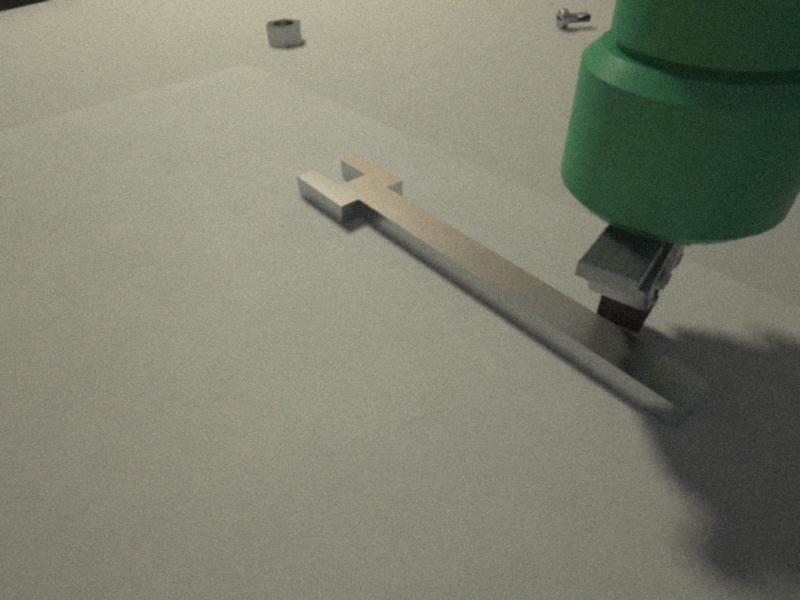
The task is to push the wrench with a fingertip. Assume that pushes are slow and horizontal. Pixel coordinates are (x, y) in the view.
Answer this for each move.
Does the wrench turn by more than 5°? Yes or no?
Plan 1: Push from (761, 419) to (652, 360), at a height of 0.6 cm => No
